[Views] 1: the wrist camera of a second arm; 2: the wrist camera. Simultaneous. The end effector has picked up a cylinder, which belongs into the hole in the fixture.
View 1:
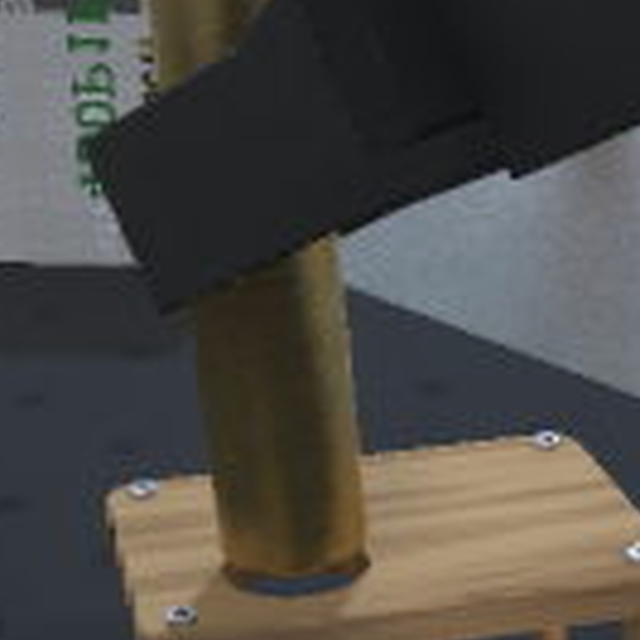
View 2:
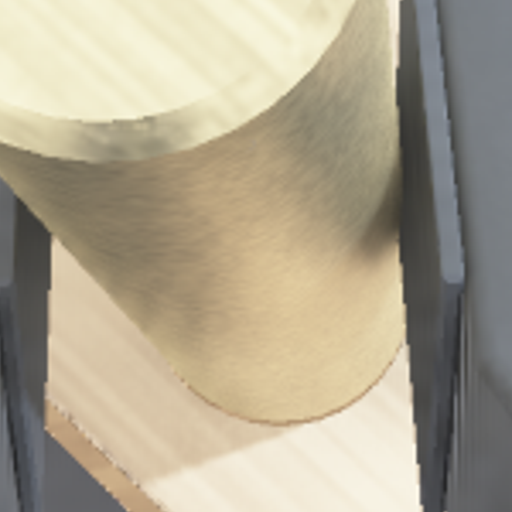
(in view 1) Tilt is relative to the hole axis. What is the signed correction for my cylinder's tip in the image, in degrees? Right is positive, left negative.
-2.9°

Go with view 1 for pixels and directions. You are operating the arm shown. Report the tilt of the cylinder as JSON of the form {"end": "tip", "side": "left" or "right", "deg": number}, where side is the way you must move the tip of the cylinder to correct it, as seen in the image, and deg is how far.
{"end": "tip", "side": "left", "deg": 2.9}

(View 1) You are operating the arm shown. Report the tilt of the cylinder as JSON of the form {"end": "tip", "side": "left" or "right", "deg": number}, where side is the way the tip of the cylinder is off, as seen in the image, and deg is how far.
{"end": "tip", "side": "right", "deg": 2.9}

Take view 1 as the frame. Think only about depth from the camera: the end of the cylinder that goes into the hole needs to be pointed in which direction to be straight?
Toward the camera

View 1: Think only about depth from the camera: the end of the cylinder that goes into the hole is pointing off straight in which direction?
Away from the camera
